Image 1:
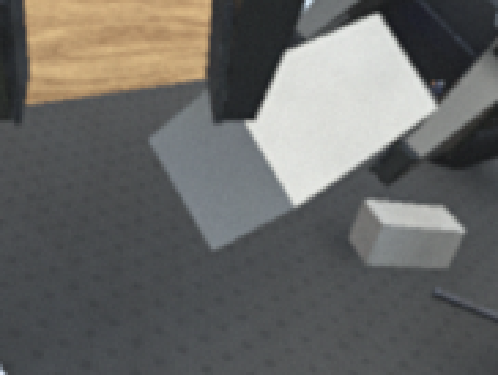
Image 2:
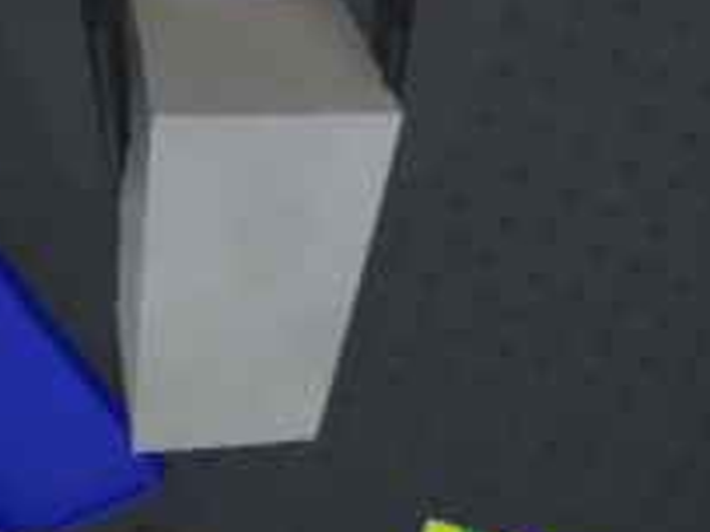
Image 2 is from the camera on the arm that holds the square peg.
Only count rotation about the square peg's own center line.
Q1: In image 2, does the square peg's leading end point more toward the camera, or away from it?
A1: Away
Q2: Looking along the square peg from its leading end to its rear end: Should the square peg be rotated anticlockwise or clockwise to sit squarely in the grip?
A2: Anticlockwise
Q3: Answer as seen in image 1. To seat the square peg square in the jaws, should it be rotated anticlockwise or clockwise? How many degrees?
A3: 11° anticlockwise
